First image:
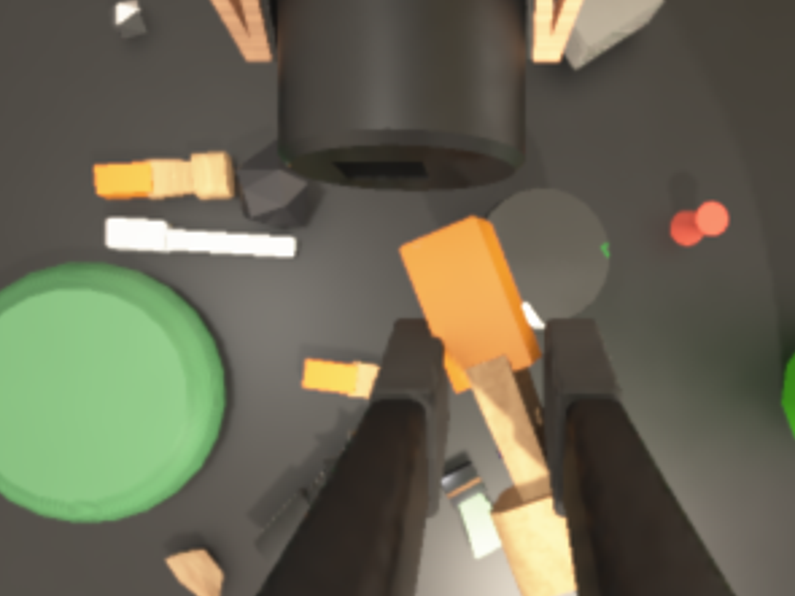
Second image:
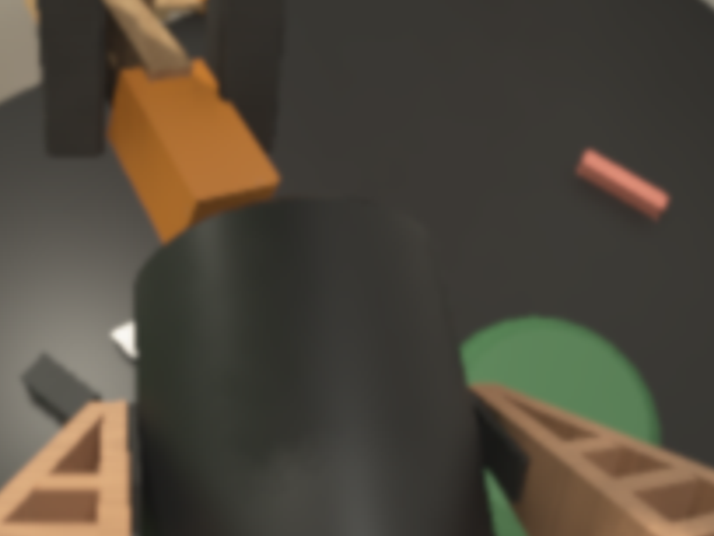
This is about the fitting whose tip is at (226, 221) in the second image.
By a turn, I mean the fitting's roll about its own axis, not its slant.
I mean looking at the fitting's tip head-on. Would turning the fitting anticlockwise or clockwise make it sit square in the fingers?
Anticlockwise

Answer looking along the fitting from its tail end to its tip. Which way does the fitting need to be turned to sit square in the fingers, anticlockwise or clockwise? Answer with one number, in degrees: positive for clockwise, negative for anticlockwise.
+11

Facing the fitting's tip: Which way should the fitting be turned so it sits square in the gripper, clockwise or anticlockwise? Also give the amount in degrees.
11 degrees anticlockwise
